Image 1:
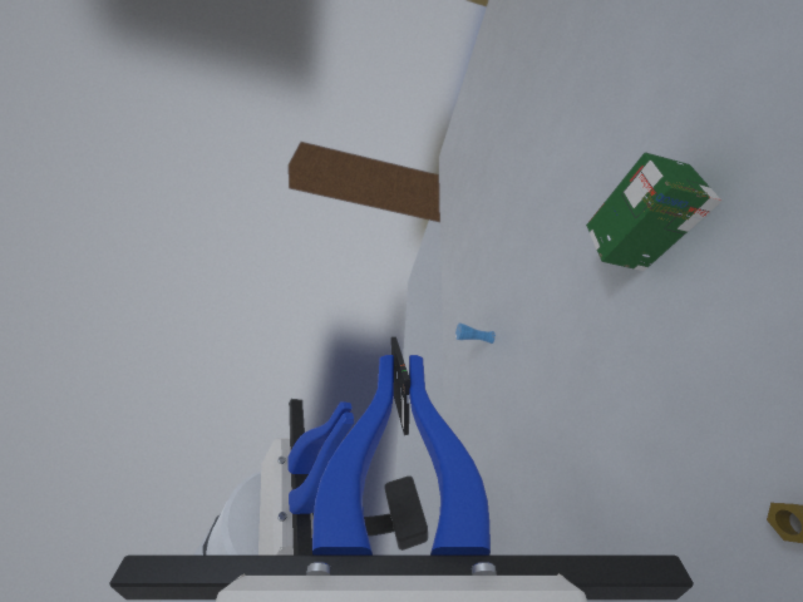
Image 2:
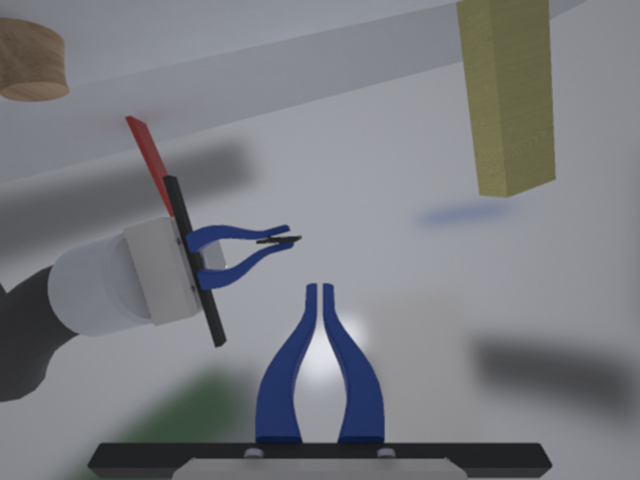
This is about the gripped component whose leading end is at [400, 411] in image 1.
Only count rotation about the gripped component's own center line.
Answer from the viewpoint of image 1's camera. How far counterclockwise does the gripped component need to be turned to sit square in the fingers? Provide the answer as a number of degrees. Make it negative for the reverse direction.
-12.7
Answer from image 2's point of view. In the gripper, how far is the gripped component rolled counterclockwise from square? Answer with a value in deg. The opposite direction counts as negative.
-12.7
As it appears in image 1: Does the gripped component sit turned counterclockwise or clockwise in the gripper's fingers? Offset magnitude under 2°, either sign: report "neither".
Counterclockwise
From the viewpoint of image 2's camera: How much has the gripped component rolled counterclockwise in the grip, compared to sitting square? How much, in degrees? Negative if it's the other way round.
-12.7
